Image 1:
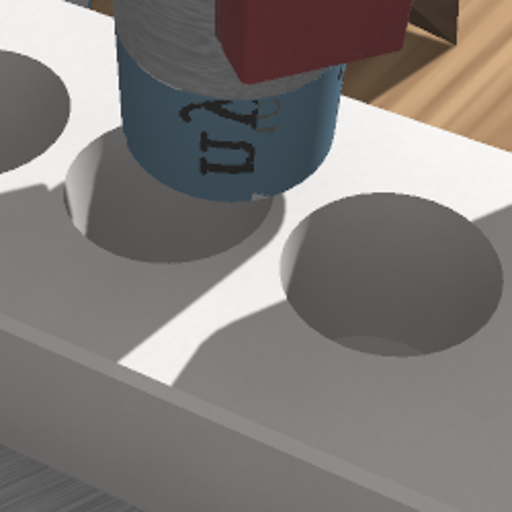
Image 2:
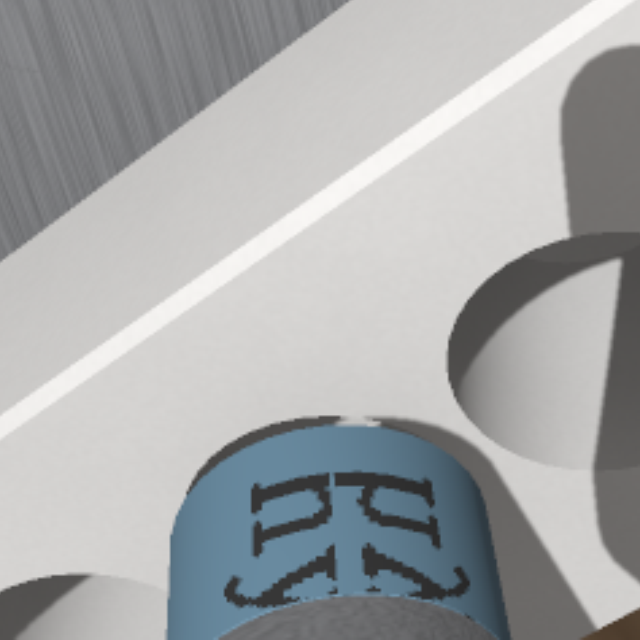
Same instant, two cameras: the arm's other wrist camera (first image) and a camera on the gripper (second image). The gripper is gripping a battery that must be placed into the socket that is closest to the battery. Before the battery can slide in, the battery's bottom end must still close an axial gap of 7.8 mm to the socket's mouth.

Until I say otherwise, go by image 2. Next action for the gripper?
Tilt the battery's back end 5.9° left, pivoting on its tip. Move the battery 8.0 mm farther from the camera. Then guide it straight in.

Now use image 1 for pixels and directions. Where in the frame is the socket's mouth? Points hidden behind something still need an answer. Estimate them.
[169, 186]

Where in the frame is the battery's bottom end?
[228, 122]

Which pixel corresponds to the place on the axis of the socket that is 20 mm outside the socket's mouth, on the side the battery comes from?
[159, 47]

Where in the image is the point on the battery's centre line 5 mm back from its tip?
[229, 90]

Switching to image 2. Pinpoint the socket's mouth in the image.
[332, 523]

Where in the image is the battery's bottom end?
[330, 534]

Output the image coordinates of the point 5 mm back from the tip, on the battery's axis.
[334, 586]

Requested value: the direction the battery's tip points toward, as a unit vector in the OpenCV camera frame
[-0.12, -0.50, 0.86]

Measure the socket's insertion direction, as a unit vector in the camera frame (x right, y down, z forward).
[-0.02, -0.50, 0.87]

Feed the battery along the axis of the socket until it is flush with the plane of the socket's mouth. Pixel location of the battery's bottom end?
[334, 460]

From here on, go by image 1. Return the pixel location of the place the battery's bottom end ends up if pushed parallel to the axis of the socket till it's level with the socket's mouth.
[228, 172]
